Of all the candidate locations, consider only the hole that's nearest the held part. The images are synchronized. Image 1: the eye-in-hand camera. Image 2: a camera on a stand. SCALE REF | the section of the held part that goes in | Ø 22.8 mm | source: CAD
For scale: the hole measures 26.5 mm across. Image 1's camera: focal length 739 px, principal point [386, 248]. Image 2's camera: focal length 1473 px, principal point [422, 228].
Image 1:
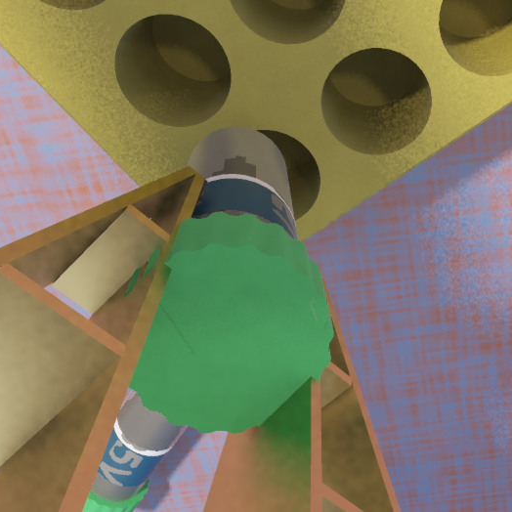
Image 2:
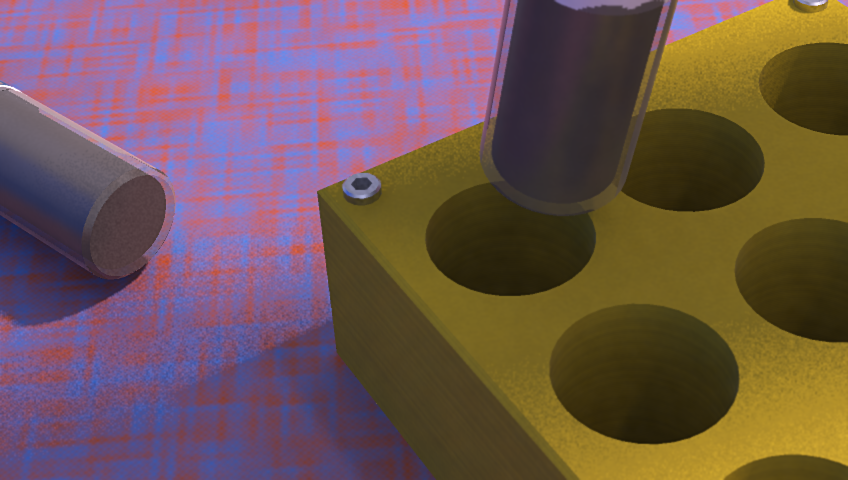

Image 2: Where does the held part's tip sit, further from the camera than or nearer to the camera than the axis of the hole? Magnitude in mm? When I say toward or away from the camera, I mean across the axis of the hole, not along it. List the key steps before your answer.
Image 2: tip at [552, 163], hole at [510, 235]
Image 1: tip at [237, 173], hole at [267, 179]
Let g be the gap along the axis, d the offset away from image 2's camera, and s the offset to the right in image 2
s ≈ 6.4 mm
In image 2 it looks 11.1 mm out along the axis: 0.74 g + 0.68 d - 0.01 s = 11.1
In image 1 it looks -7.0 mm across the axis (right is positive): -0.95 d - 0.3 s = -7.0
Solving: g = 10.2 mm, d = 5.3 mm
Final answer: further, 5.3 mm

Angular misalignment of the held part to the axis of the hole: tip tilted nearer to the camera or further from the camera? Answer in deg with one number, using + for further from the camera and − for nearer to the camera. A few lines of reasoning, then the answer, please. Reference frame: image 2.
If it were straight, the held part would be seen about 50° from end-on
It's seen about 43° from end-on
Its back end leans 50 - 43 = 7° nearer to the camera, so its tip points further from the camera
Final answer: 7

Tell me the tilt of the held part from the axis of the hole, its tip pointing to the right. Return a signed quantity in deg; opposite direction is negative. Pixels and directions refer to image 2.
-8
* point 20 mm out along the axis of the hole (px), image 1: [258, 216]
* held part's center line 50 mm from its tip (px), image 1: [232, 253]
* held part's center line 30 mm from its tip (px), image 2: [586, 16]
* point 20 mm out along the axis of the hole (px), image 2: [509, 135]
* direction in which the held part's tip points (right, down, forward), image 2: [-0.09, 0.64, 0.77]
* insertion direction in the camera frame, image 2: [0.04, 0.74, 0.67]
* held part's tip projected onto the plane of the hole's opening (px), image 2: [551, 213]
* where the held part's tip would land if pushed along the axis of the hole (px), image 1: [243, 156]

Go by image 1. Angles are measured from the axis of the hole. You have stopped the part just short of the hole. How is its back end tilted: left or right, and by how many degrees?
Right, 4°

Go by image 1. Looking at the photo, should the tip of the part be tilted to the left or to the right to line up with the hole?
To the right.

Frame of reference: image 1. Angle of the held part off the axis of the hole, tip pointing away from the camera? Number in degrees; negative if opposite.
10

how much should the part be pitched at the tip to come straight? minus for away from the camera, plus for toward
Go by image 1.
+10°
